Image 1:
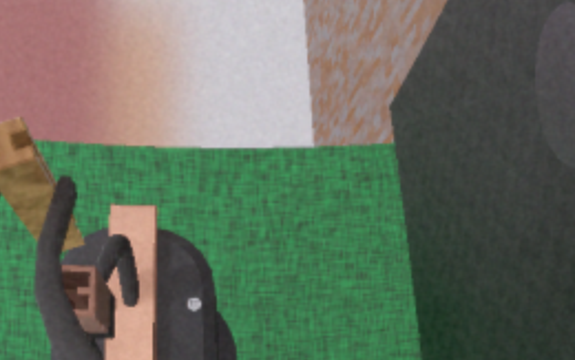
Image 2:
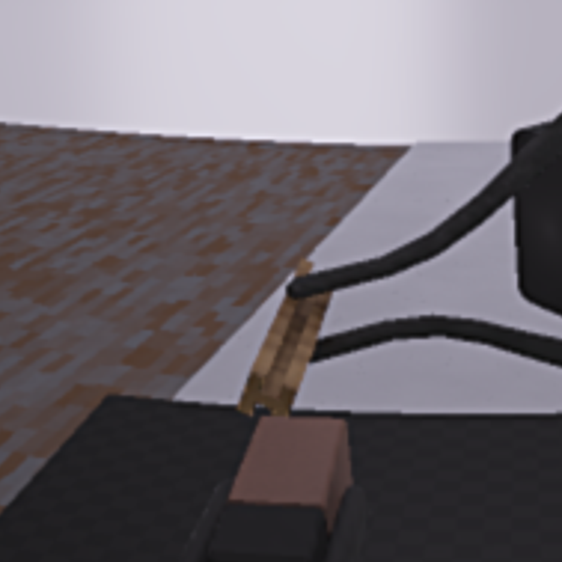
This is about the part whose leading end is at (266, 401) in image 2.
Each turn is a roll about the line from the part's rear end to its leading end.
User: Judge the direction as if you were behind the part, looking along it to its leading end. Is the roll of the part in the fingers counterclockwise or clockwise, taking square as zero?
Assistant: Counterclockwise
